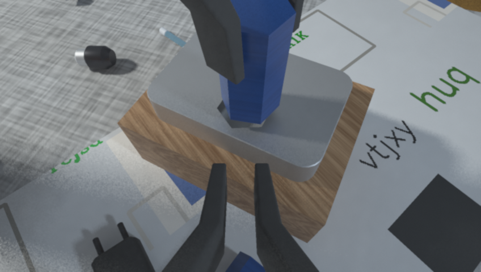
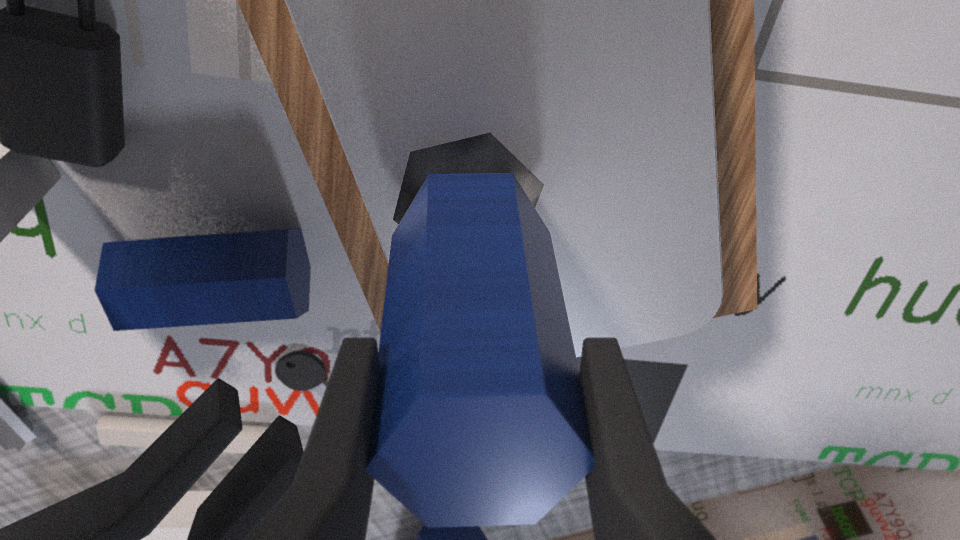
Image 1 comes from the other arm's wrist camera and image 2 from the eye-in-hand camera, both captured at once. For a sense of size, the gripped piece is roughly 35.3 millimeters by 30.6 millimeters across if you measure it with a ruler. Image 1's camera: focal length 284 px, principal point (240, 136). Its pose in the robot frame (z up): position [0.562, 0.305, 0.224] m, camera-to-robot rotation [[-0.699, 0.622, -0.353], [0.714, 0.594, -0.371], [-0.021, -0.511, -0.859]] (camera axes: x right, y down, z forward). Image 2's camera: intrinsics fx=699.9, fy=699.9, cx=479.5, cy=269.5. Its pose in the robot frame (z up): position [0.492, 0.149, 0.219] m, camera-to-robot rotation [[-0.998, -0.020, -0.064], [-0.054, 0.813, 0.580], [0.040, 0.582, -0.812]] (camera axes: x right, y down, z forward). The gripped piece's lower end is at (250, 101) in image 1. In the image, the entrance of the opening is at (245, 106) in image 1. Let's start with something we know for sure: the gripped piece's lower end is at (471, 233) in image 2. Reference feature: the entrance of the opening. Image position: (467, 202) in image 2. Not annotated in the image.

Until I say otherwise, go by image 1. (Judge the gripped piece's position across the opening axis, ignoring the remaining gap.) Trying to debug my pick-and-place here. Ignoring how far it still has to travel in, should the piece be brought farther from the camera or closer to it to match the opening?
Farther
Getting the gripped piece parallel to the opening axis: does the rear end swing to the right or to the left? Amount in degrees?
0.6° left
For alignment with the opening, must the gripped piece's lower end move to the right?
no
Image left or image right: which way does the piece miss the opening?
Image right
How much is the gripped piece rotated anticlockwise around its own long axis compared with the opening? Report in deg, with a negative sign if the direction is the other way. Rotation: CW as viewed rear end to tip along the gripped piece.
-13.6
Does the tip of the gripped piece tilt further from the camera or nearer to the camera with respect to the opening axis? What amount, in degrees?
0.9° further
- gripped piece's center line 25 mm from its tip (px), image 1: (251, 72)
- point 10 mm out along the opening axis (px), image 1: (245, 96)
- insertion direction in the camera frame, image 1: [0.02, 0.51, 0.86]
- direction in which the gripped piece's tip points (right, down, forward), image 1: [0.01, 0.50, 0.87]
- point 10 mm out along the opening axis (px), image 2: (468, 225)
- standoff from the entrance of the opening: 8.2 mm
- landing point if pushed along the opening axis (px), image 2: (470, 214)
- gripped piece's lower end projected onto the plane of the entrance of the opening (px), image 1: (250, 109)
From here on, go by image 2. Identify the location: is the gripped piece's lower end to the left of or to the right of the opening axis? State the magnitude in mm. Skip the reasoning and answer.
0.5 mm right
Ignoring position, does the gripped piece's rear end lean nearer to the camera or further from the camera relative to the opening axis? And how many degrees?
1.0° further
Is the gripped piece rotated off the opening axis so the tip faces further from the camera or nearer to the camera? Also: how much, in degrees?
1.0° nearer
